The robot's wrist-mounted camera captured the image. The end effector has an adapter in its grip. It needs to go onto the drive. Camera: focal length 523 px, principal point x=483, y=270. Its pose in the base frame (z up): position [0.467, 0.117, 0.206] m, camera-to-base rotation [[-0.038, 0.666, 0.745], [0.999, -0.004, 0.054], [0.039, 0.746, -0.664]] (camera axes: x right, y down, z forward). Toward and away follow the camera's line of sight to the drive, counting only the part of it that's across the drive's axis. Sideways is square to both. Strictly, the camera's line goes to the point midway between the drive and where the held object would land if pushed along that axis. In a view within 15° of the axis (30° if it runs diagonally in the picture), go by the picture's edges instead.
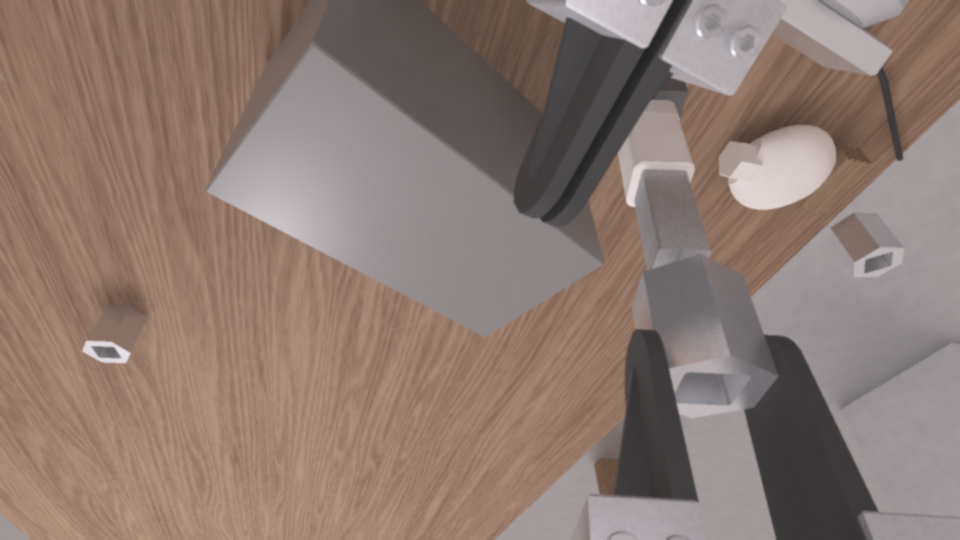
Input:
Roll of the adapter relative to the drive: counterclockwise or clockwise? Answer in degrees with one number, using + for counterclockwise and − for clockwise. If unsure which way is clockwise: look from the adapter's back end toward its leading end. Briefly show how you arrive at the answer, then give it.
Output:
Across its leading end, its midline runs from x=636, y=288 to x=733, y=292
Matched to the drive, that would run from x=636, y=288 to x=733, y=292
So it's rolled about 0°
Final answer: 0
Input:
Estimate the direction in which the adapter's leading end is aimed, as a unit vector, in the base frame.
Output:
[-0.01, 0.11, -0.99]
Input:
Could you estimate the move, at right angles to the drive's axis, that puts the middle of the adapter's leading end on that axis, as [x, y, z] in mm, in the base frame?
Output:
[0.0, 0.0, 0.0]
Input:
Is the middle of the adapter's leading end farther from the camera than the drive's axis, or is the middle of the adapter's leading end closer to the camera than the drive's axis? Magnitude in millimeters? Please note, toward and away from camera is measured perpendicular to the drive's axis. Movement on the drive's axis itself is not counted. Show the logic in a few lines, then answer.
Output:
Leading end at x=684, y=290, drive at x=679, y=266
Gap along the axis ≈ 7.9 mm
Pushed straight on, it lands at x=679, y=266
Its miss has a component of 0.0 px closer to the camera
Scale that way ≈ 2.56 px/mm
Offset = 0.0 / 2.56 = 0.0 mm
Final answer: 0.0 mm
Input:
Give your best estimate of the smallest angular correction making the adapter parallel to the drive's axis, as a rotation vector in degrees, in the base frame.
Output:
[0, 0, 0]
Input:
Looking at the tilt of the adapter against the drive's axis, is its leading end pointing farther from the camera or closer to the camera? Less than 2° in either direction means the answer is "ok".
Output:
ok
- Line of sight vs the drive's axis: 50°
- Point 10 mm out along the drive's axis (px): x=686, y=297
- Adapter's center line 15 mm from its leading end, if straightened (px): x=697, y=341
